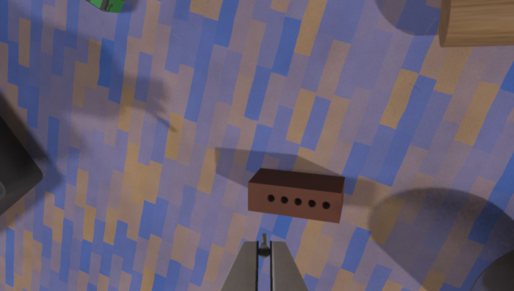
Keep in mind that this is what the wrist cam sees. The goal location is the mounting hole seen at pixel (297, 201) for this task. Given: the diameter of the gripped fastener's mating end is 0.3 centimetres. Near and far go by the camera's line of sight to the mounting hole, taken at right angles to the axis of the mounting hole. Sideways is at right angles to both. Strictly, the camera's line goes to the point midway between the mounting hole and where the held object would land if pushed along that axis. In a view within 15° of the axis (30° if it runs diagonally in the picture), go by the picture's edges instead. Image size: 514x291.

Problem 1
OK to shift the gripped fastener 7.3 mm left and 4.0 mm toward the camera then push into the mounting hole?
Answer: Not yet. That move goes the wrong way. Swing the gripped fastener's back end 9° left and 18° away from the camera, pivoting on its tip. Move the gripped fastener 7.3 mm right and 4.0 mm toward the camera. Then guide it straight in.

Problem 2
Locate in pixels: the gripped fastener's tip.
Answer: [264, 236]

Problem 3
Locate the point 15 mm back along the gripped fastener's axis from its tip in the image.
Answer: [264, 246]

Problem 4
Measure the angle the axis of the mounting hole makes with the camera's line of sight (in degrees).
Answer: 27

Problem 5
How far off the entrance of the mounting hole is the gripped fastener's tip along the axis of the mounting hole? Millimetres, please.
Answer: 39.9 mm

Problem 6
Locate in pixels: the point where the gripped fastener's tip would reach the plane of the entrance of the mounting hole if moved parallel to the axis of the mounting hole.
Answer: [283, 201]

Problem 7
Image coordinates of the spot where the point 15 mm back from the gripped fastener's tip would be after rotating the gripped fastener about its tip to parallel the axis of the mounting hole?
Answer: [254, 253]
